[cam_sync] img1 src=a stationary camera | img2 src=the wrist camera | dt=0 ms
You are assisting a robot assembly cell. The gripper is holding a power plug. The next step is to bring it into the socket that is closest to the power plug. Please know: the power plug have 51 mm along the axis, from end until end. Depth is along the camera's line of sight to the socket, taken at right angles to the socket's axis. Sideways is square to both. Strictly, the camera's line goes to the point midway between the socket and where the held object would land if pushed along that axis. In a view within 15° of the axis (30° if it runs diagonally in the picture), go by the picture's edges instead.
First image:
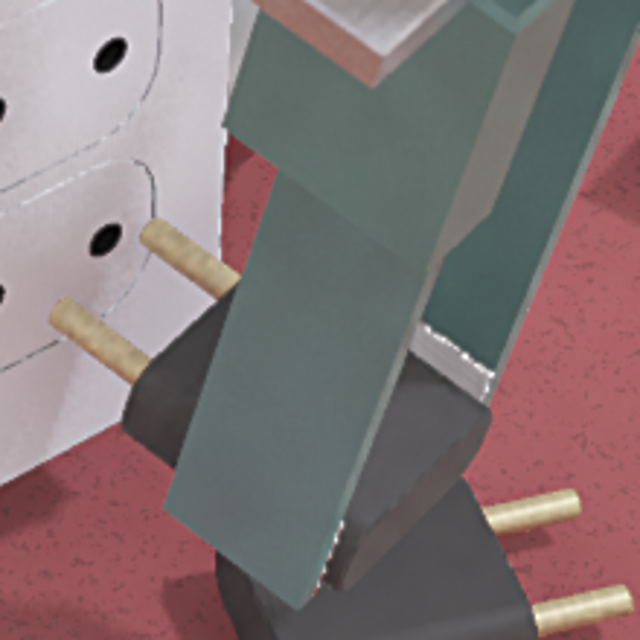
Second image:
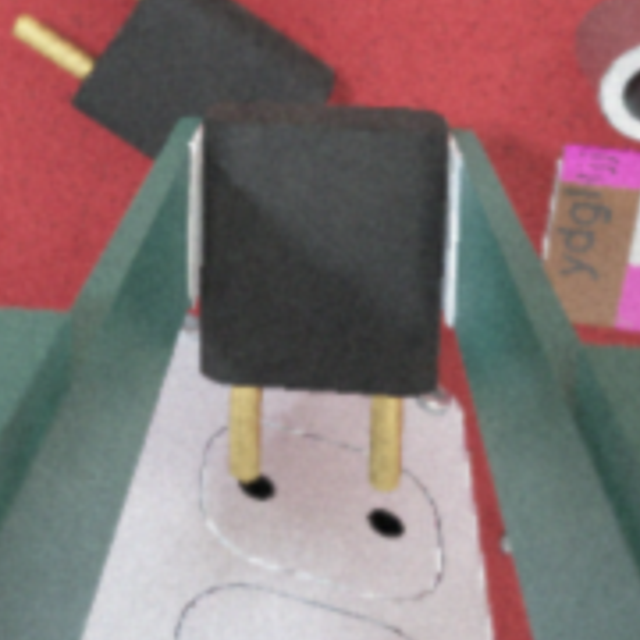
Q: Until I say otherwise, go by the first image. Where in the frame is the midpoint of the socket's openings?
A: (47, 270)
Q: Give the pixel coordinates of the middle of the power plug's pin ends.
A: (102, 267)
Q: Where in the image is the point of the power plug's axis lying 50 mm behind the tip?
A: (410, 497)
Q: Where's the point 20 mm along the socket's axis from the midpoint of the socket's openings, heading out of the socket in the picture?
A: (143, 357)
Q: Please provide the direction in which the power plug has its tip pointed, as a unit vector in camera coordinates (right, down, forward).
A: [-0.78, -0.57, 0.24]
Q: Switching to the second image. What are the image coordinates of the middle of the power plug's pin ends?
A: (313, 480)
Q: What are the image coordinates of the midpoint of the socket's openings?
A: (321, 504)
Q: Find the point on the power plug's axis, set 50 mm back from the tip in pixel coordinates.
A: (324, 122)
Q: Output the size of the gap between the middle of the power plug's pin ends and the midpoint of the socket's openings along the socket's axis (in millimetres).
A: 7.4 mm
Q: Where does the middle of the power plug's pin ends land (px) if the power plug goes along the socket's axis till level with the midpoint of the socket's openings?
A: (298, 520)
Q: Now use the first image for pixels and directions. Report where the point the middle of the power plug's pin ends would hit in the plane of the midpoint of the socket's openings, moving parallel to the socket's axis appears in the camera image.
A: (66, 236)
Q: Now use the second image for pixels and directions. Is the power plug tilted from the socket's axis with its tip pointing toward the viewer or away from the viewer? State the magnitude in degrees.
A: Toward, 9 degrees
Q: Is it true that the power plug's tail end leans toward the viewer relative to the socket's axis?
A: No
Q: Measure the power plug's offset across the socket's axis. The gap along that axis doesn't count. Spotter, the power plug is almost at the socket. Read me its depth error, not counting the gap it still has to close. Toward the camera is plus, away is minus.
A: +4.9 mm
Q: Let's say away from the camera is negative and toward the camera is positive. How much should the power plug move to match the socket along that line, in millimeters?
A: -4.9 mm
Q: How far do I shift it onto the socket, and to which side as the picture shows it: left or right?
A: 2.1 mm to the right
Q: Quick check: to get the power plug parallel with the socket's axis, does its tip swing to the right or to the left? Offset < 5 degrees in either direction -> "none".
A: Left
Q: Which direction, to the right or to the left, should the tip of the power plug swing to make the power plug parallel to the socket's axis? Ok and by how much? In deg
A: Left, 17 degrees
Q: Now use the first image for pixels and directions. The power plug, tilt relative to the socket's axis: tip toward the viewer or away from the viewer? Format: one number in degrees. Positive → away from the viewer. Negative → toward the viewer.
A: -18
